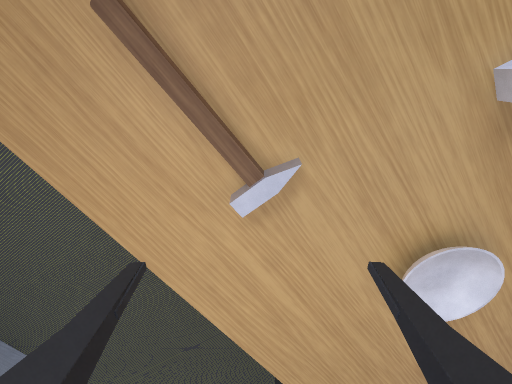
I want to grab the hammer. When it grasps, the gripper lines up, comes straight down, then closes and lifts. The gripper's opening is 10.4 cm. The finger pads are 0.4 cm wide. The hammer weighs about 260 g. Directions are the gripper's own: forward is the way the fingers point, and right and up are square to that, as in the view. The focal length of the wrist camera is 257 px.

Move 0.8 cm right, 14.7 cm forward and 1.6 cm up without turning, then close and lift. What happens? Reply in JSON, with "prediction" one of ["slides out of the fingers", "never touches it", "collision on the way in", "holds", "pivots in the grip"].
{"prediction": "holds"}

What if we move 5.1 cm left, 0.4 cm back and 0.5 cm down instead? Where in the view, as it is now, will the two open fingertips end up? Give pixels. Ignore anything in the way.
[35, 279] and [259, 279]

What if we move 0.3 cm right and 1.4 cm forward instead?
[162, 246] and [363, 246]

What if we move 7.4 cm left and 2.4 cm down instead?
[11, 302] and [214, 302]

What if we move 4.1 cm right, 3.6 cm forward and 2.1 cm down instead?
[240, 251] and [405, 250]

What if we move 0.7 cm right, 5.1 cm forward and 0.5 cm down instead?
[187, 216] and [346, 216]

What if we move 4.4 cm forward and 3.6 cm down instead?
[180, 261] and [332, 261]

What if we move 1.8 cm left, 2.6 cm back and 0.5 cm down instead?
[76, 320] and [343, 320]

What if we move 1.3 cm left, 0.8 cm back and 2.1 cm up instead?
[96, 237] and [352, 237]
